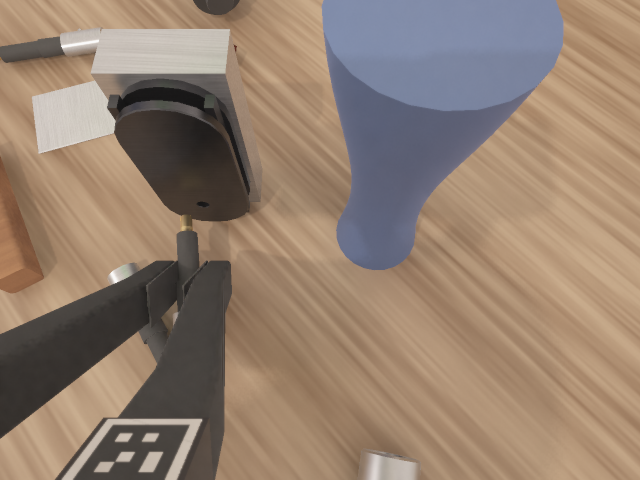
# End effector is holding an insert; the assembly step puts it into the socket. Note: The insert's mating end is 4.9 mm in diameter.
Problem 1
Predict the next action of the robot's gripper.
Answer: Swing the insert's tail end 9° left and 3° to the far side, pivoting on its leading end. Shift the insert 0.6 cm right. Then guide it straight in.
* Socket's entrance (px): (203, 204)
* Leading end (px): (186, 216)
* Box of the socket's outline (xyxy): [196, 201, 209, 207]
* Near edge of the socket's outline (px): (203, 202)
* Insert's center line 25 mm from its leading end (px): (189, 271)
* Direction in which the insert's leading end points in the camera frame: [-0.16, -0.91, 0.38]
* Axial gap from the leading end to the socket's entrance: 0.7 cm
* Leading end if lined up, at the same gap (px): (201, 218)
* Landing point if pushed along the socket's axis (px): (187, 202)
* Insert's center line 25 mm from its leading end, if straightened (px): (178, 272)
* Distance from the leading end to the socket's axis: 0.6 cm
